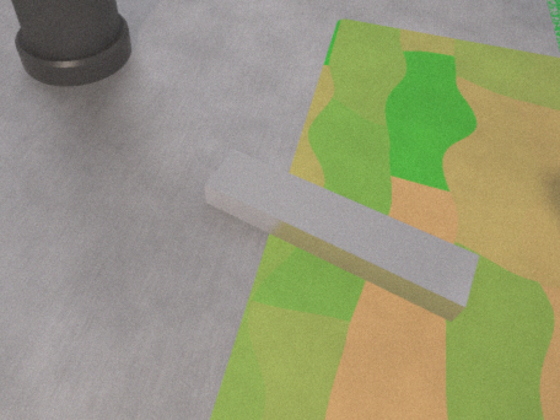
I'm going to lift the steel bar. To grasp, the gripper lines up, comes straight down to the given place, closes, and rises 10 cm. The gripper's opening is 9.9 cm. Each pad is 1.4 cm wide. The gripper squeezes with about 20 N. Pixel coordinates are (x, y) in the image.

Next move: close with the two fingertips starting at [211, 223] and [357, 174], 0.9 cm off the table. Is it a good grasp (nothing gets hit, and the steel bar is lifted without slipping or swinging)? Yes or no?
No
